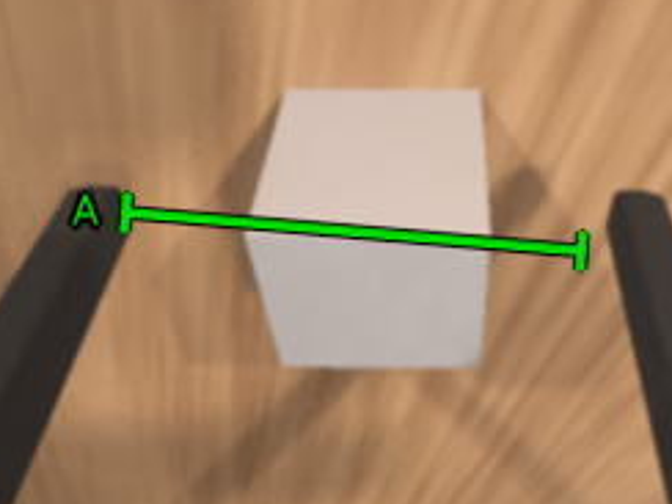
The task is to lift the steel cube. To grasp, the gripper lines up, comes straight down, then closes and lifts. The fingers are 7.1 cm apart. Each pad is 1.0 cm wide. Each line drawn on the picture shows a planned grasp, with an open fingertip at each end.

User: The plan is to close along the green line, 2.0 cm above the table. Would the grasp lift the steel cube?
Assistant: Yes
